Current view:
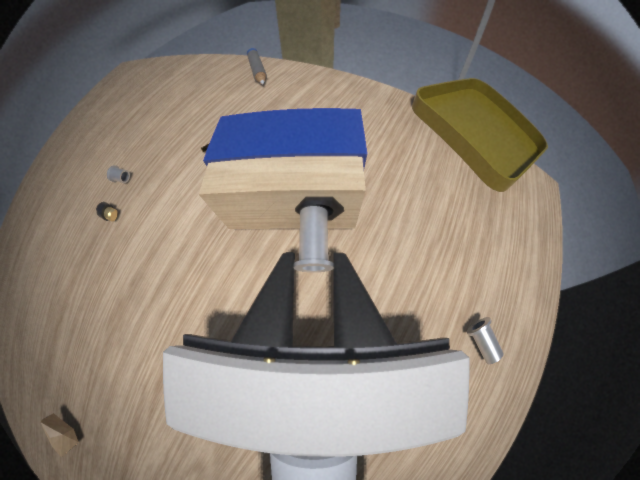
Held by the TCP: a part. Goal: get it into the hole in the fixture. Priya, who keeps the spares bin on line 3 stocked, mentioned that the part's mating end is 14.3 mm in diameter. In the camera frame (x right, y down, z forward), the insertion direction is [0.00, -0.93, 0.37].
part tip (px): (313, 212)
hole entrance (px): (319, 211)
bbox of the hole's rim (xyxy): [305, 204, 333, 217]
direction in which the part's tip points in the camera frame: [-0.02, -0.94, 0.35]
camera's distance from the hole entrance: 12.3 cm
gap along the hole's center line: 0.03 cm
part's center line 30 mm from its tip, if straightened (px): (312, 268)
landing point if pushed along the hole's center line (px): (313, 211)
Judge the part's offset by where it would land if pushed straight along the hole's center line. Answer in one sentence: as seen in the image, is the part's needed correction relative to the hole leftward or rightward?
Its needed correction is rightward.
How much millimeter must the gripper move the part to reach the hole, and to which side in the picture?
3.0 mm to the right
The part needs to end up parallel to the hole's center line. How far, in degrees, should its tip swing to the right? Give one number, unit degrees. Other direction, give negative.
1
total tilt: 1 deg
